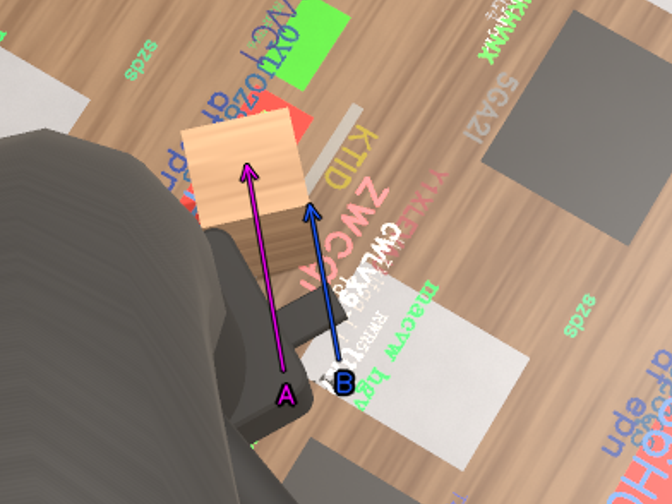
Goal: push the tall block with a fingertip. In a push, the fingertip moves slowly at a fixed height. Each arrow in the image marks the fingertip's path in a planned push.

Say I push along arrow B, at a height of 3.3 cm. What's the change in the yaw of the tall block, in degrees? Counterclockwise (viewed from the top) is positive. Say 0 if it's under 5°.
17
